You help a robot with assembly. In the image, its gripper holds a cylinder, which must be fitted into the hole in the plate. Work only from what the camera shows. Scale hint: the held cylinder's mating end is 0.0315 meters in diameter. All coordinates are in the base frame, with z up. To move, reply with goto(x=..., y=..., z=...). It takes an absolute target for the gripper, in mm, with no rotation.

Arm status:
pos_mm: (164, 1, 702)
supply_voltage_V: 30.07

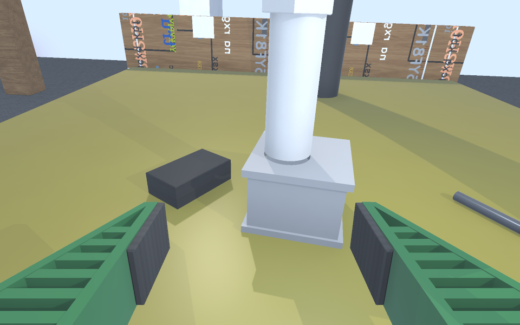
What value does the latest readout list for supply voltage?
30.07 V
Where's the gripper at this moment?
(164, 1, 702)
